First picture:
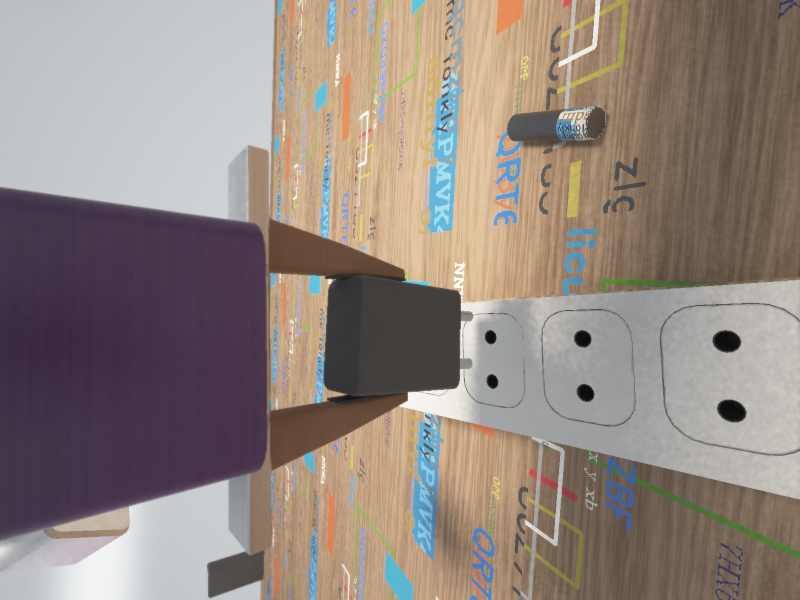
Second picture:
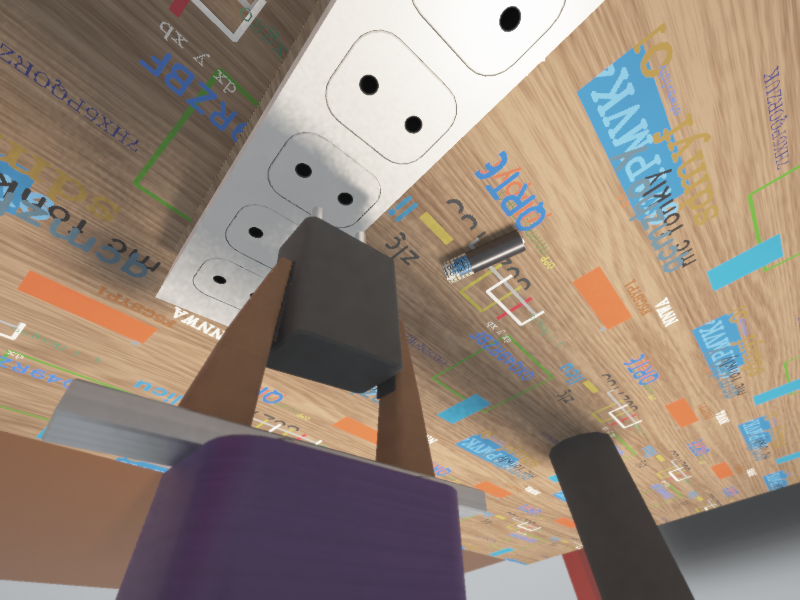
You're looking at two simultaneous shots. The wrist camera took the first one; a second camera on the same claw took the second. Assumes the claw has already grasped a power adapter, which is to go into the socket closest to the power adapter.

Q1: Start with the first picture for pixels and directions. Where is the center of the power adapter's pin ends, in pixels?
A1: [469, 339]
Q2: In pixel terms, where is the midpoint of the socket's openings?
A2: [491, 359]
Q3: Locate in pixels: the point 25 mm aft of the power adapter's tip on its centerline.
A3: [424, 337]
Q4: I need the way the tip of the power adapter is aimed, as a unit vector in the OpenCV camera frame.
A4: [0.77, 0.09, 0.63]
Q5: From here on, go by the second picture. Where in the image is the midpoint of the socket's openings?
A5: [325, 185]
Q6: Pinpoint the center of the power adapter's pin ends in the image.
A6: [339, 223]
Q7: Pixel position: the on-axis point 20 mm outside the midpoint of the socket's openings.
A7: [318, 217]
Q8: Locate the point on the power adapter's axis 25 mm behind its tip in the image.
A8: [337, 273]
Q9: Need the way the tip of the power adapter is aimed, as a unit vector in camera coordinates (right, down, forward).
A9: [-0.07, -0.79, 0.61]
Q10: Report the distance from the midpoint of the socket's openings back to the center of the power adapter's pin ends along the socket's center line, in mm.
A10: 15
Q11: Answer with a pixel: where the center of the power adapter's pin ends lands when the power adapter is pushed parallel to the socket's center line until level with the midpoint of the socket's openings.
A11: [343, 199]
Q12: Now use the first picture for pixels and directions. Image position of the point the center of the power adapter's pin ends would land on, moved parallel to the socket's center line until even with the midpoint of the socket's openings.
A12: [491, 338]
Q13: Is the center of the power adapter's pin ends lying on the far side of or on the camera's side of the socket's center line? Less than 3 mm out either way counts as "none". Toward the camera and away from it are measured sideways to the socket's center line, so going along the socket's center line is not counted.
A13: none
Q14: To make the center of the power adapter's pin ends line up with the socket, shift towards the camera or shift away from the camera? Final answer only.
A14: Away
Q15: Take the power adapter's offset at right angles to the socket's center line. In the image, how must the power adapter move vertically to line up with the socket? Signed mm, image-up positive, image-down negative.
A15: -9 mm
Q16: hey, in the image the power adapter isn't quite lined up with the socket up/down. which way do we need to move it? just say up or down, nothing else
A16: down
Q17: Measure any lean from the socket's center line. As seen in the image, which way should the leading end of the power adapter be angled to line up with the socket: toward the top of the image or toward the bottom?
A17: top
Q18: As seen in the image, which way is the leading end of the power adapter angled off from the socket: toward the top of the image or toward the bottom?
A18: bottom
